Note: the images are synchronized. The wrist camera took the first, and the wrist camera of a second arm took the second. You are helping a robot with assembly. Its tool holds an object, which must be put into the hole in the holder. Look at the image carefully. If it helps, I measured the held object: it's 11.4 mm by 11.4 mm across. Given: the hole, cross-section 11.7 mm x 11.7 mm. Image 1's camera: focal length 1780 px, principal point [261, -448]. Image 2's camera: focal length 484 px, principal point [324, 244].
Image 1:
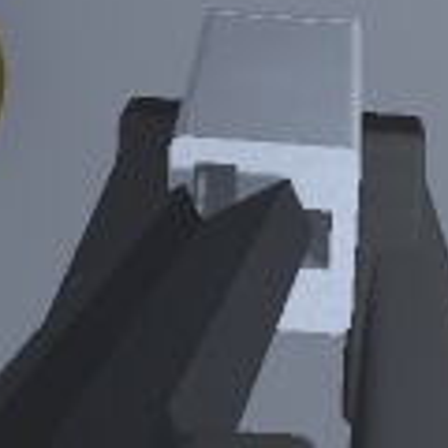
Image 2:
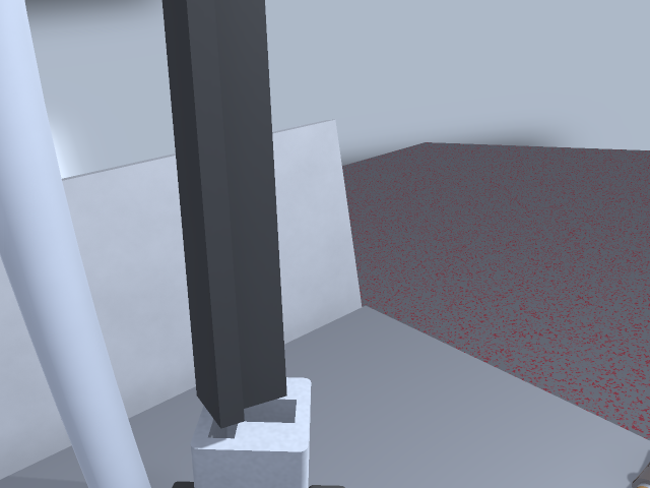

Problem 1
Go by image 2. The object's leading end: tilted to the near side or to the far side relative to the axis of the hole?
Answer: Near side

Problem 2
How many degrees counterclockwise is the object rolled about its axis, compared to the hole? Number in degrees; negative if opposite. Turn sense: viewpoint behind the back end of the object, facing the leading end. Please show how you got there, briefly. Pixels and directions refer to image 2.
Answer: Across its leading end, its midline runs from [207, 411] to [280, 389]
Matched to the hole, that would run from [207, 401] to [283, 398]
So it's rolled about 31° counterclockwise
=> +31

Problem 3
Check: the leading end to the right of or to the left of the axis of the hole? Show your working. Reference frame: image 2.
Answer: Leading end at [245, 400], hole at [256, 409]
Gap along the axis ≈ 1.3 mm
Pushed straight in, it lands at [245, 407]
Its miss has a component of 10.4 px left
Scale that way ≈ 6.81 px/mm
Offset = 10.4 / 6.81 = 1.5 mm
=> Left
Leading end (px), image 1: [240, 234]
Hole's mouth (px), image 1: [260, 235]
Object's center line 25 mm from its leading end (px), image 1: [194, 314]
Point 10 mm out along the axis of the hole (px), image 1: [253, 292]
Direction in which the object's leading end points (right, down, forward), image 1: [0.11, 0.16, 0.98]
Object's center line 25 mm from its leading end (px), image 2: [233, 233]
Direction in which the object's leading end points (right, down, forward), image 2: [0.04, 0.99, 0.16]
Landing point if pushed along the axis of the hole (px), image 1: [241, 227]

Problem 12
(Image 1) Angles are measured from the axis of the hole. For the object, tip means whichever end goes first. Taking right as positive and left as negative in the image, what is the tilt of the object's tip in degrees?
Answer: 5°

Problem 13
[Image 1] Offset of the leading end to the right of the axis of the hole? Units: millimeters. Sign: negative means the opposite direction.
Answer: -1.7

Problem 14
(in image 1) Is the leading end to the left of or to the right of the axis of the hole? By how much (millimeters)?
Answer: 1.7 mm left
